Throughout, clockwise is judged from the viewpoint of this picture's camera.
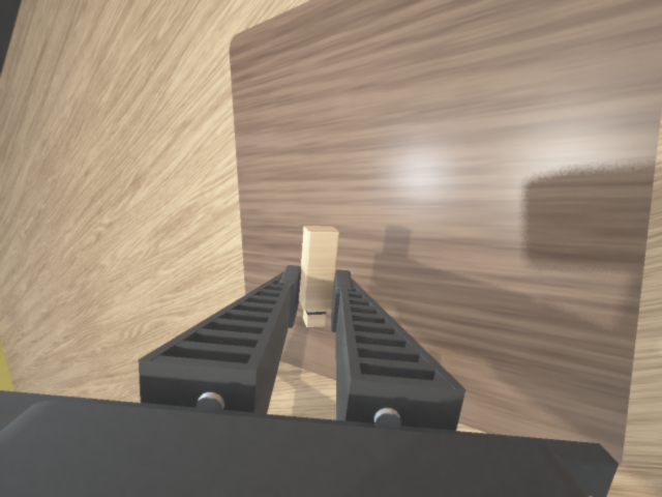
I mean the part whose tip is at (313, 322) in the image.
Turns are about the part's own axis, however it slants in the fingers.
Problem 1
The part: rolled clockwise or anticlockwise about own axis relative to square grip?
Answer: Anticlockwise
